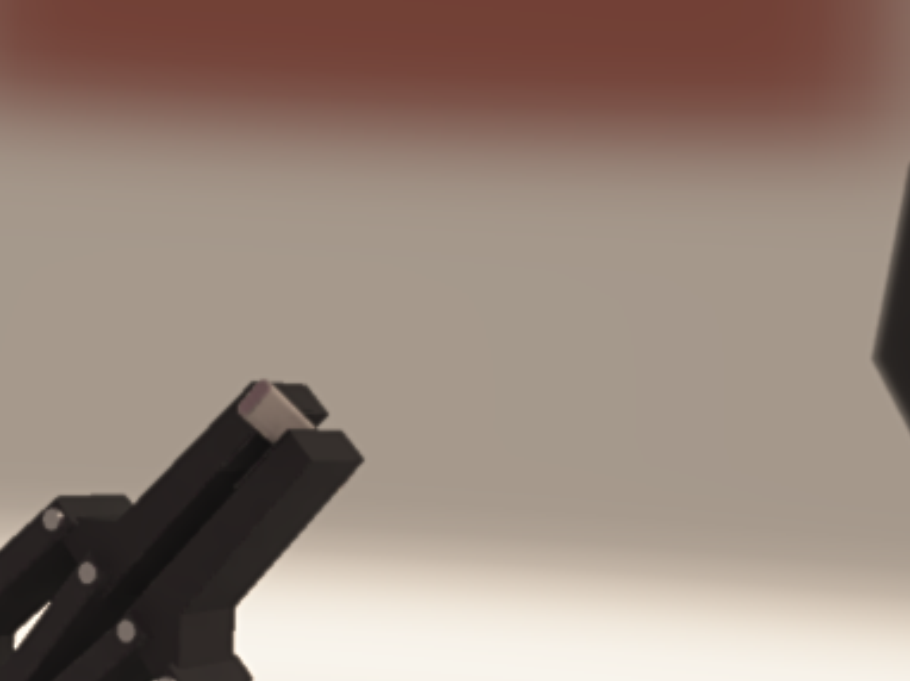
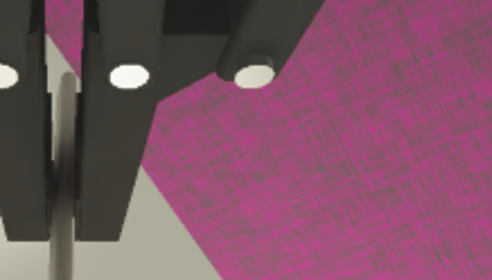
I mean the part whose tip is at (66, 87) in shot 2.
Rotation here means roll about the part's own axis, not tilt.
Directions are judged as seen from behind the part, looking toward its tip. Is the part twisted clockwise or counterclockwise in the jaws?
clockwise
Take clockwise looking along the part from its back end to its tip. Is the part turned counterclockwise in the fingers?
no
